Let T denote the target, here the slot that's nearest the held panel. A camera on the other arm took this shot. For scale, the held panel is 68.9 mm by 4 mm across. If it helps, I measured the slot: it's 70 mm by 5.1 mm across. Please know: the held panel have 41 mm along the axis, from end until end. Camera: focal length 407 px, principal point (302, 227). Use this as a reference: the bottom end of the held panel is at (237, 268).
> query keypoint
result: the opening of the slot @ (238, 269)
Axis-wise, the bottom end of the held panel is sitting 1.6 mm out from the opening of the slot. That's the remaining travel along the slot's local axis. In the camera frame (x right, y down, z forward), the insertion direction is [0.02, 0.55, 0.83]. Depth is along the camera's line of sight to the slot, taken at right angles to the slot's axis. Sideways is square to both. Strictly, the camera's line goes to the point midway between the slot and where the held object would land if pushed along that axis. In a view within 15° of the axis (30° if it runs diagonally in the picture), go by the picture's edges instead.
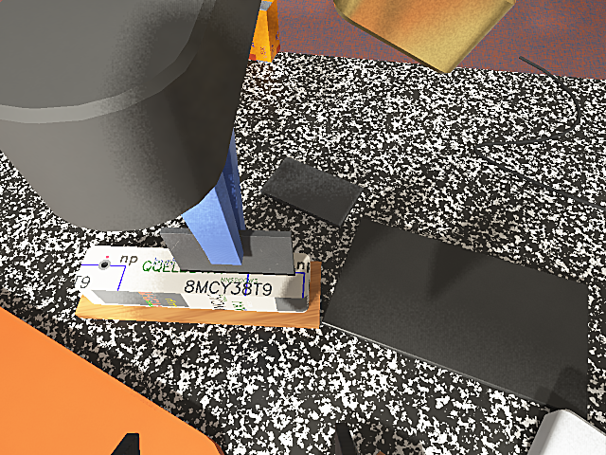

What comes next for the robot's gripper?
It's lined up and straight, so push it straight in.
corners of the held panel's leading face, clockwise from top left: (181, 263), (294, 268), (294, 274), (180, 269)
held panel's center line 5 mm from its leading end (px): (236, 265)
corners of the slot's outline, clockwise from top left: (182, 264), (295, 268), (295, 275), (180, 271)
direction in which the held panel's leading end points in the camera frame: [0.02, 0.56, 0.83]
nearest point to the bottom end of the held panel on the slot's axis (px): (237, 268)
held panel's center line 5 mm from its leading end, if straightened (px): (236, 265)
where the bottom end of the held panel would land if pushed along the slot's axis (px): (237, 270)
